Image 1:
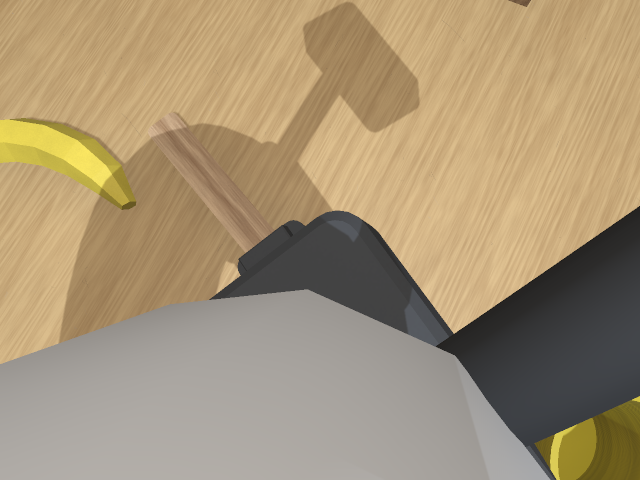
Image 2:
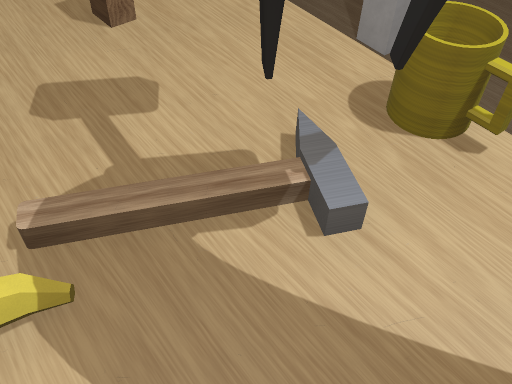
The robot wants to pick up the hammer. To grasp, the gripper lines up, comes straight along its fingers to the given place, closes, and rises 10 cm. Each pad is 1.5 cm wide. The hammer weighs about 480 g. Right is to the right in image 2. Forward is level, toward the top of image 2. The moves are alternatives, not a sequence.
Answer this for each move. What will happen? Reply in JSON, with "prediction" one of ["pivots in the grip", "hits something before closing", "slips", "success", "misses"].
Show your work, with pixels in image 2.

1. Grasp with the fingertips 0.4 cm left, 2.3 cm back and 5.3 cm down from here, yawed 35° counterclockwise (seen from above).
Open fingertips: (279, 184) and (355, 130)
Their height above the table: 3.4 cm
Way in: clear.
Between the pads: nothing. They close 0.7 cm short of it.
Answer: {"prediction": "misses"}

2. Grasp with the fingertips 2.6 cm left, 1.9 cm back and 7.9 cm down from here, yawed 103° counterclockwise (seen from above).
Open fingertips: (260, 144) and (306, 217)
Their height above the table: 0.9 cm
Way in: a finger hits the hammer at (325, 199).
Answer: {"prediction": "hits something before closing"}
